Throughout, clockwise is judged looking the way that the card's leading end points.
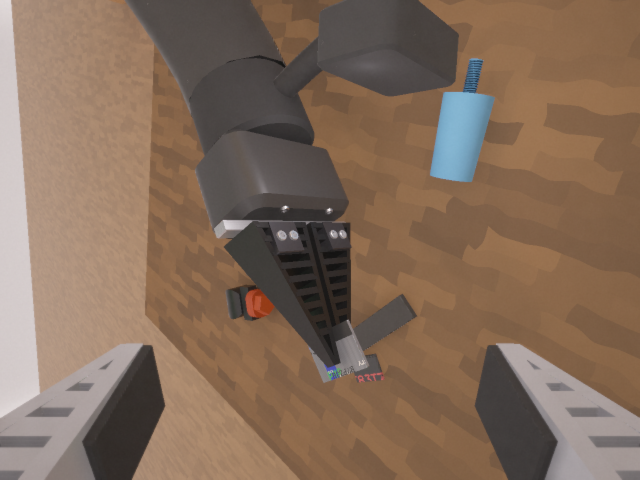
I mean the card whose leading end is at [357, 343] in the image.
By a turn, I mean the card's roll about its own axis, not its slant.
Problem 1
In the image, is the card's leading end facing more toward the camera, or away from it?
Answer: toward
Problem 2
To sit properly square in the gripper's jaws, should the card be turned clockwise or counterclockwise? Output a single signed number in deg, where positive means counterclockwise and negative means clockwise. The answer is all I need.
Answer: 5
